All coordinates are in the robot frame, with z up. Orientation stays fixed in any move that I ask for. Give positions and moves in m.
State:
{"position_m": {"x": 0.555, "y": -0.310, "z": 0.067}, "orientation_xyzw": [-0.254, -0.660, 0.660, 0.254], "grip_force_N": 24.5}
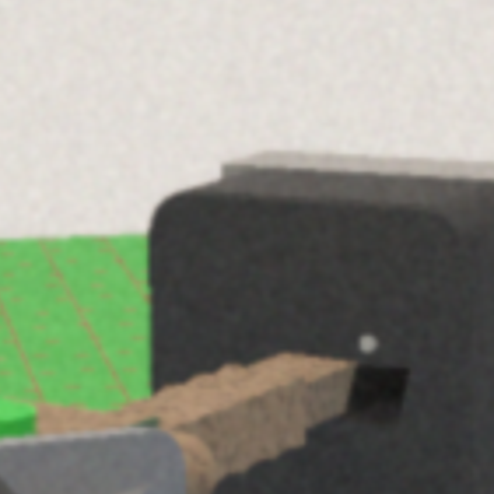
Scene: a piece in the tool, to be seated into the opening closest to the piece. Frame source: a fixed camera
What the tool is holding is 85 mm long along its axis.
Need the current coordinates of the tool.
{"x": 0.555, "y": -0.310, "z": 0.067}
